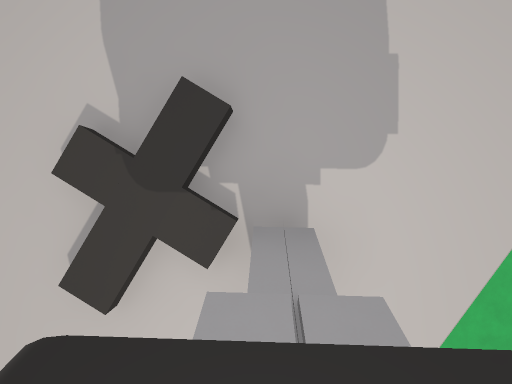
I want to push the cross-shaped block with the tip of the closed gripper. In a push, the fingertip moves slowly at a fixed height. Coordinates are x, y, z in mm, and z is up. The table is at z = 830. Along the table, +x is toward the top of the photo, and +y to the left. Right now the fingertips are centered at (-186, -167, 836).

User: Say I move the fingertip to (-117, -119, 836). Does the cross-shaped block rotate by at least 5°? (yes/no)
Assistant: yes

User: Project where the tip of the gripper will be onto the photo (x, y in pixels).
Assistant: (175, 96)

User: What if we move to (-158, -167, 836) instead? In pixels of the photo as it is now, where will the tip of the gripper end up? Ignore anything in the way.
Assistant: (282, 187)

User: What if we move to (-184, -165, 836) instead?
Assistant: (276, 244)

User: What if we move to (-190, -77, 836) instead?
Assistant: (87, 256)

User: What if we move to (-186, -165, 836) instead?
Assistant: (278, 248)
